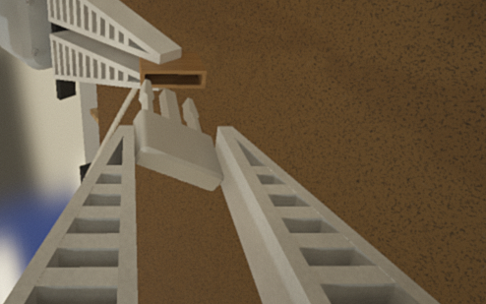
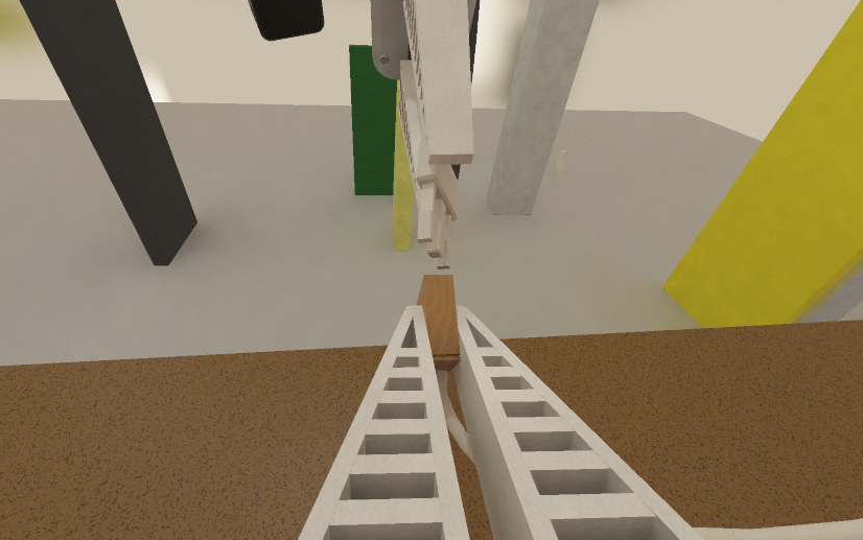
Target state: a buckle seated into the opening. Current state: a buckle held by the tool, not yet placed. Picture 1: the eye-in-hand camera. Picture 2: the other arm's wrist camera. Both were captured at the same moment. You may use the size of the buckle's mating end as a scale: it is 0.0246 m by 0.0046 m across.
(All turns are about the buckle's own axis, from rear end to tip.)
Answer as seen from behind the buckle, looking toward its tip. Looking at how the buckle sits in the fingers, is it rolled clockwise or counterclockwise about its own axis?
clockwise

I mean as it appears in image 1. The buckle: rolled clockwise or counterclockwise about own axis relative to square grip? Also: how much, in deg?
clockwise, 26°

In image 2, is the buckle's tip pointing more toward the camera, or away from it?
toward

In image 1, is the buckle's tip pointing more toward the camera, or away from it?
away

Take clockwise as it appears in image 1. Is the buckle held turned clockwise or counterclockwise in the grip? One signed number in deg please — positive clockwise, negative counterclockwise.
26

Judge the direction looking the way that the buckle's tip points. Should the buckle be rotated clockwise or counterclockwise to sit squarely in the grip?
counterclockwise
